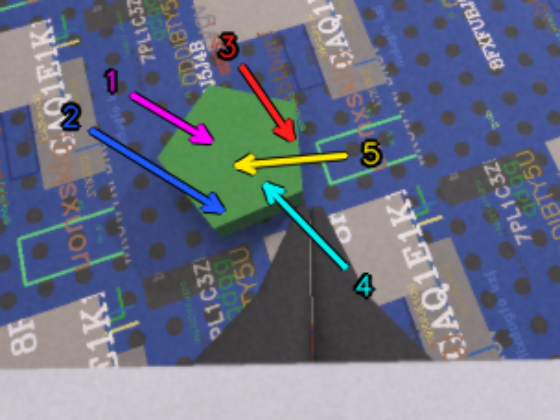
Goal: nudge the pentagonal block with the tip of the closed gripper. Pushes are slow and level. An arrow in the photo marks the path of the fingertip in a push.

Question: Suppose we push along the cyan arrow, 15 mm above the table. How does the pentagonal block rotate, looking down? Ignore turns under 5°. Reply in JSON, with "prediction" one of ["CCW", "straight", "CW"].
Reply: {"prediction": "straight"}
